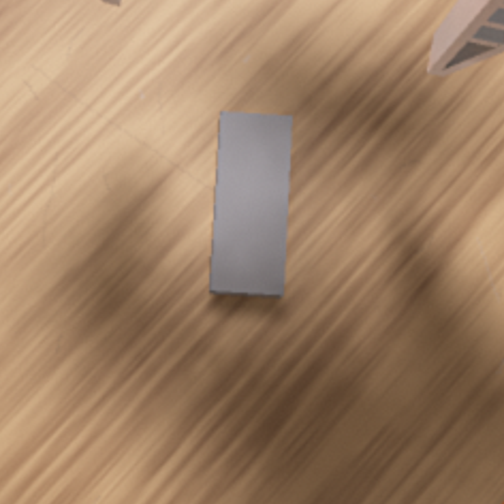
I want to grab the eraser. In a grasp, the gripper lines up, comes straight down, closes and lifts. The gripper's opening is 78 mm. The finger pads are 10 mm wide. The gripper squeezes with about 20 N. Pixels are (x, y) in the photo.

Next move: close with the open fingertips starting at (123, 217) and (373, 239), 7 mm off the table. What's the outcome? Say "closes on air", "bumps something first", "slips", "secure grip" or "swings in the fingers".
secure grip
